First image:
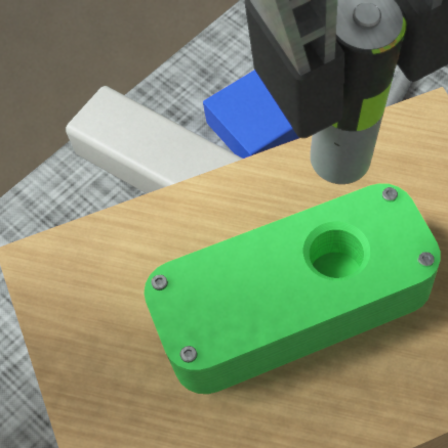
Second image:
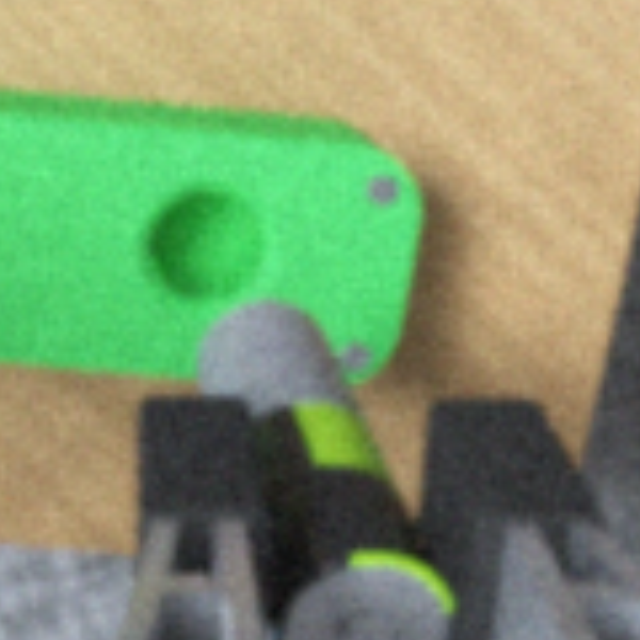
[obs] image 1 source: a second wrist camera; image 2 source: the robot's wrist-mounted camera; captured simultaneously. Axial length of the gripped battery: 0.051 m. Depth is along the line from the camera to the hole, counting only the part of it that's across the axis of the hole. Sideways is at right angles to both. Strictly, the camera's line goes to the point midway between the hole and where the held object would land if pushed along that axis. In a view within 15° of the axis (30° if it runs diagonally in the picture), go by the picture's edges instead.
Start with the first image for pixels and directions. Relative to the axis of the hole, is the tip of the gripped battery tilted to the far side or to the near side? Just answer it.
far side
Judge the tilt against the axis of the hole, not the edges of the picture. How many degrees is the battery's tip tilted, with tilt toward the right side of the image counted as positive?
-4°
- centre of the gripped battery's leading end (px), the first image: (340, 157)
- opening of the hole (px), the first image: (336, 250)
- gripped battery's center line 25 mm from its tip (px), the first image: (351, 97)
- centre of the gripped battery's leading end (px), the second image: (263, 358)
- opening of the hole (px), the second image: (209, 250)
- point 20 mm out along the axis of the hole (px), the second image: (230, 294)
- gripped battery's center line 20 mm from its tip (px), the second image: (296, 449)
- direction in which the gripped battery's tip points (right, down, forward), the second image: [0.00, -0.41, 0.91]
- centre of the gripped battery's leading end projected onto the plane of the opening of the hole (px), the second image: (209, 247)
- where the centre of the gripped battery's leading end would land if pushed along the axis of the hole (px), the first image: (335, 249)
